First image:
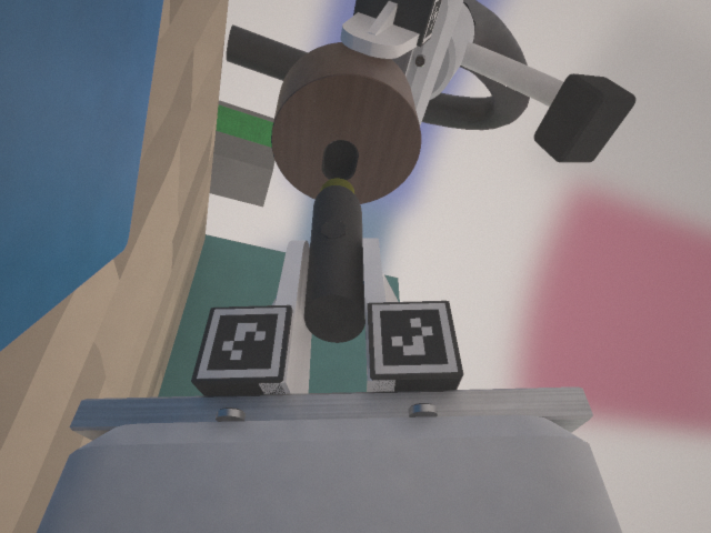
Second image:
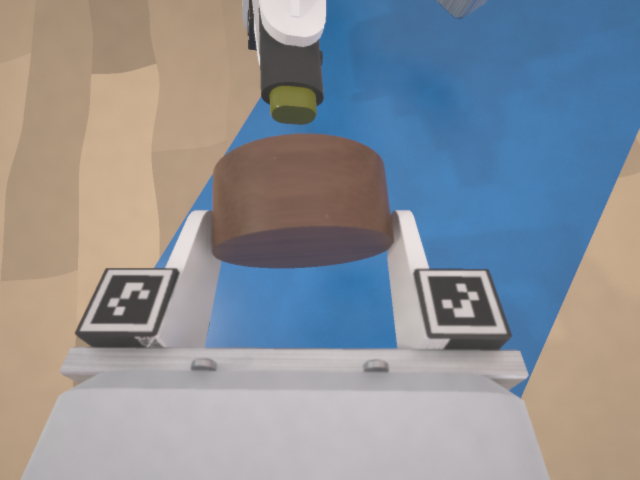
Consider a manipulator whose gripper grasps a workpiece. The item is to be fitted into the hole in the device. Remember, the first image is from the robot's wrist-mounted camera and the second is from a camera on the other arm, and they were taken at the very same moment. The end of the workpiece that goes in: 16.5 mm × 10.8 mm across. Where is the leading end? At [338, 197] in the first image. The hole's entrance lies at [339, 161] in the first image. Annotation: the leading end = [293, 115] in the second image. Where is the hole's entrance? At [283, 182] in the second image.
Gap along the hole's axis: 25.6 mm

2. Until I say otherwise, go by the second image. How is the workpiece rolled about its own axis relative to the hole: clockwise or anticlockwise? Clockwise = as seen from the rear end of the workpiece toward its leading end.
Anticlockwise

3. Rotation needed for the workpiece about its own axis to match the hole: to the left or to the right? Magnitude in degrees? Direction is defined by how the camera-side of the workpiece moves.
12 degrees left
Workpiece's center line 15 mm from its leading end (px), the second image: [291, 79]
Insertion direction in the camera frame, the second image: [0.07, 0.97, -0.25]

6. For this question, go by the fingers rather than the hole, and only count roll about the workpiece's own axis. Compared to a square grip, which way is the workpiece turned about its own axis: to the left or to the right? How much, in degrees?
0 degrees
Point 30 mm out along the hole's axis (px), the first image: [339, 217]

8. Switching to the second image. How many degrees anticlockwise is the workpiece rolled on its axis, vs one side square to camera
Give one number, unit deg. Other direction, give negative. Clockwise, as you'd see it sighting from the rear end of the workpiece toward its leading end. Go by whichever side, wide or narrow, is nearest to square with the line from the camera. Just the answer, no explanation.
+11
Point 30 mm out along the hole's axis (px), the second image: [280, 103]
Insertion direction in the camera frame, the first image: [-0.03, -0.78, 0.63]
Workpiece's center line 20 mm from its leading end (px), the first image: [336, 243]

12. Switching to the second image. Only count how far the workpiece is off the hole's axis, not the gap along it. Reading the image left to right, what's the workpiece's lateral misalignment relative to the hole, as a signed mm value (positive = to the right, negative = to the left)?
+4.6 mm
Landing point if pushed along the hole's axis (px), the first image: [338, 151]

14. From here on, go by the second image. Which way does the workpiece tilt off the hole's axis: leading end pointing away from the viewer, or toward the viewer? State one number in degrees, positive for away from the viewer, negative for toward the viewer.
-1
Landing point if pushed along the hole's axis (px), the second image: [297, 183]

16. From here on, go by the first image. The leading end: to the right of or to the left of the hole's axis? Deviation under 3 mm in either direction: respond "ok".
ok
